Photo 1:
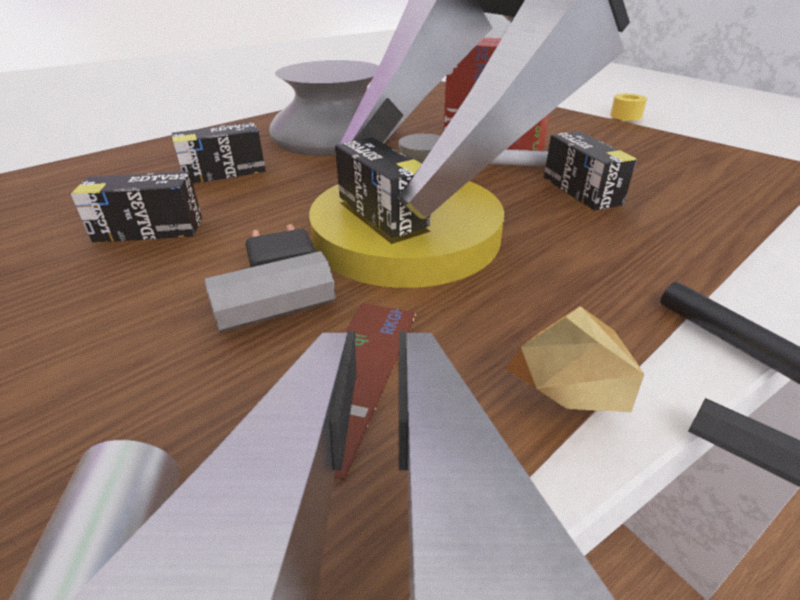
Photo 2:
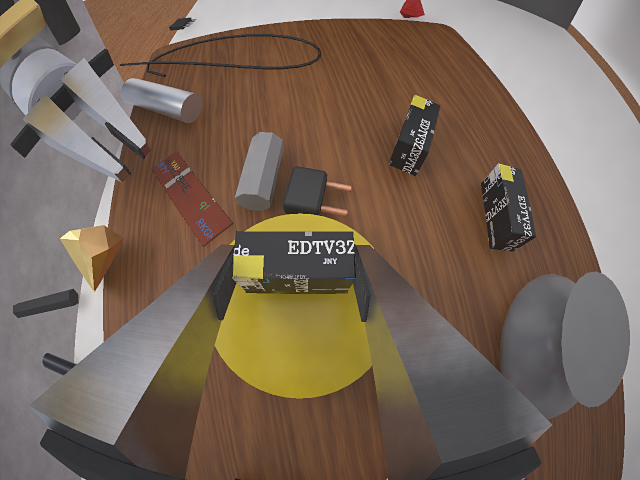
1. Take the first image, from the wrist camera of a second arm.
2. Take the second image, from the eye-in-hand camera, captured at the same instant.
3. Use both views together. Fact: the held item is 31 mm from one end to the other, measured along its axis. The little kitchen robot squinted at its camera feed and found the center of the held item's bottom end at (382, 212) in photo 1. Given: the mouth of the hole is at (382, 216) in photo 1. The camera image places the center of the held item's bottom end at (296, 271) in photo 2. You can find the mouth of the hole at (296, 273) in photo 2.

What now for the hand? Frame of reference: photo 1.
It's lined up and straight, so slide it straight in.
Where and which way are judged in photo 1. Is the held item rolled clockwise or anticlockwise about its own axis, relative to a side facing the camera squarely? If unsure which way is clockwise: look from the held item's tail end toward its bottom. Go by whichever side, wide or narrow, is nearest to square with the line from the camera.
Anticlockwise
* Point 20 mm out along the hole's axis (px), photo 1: (381, 181)
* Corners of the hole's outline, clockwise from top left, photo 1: (338, 202), (375, 192), (431, 231), (391, 244)
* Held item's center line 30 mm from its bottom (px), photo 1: (380, 157)
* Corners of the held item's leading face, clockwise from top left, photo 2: (248, 252), (344, 252), (346, 290), (246, 289)
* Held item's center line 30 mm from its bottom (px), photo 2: (293, 254)
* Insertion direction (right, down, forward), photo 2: [0.00, 0.41, 0.91]
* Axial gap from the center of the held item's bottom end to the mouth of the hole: 2.6 mm
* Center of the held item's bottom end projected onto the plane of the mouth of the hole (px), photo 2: (296, 272)
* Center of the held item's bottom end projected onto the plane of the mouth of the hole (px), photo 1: (382, 216)
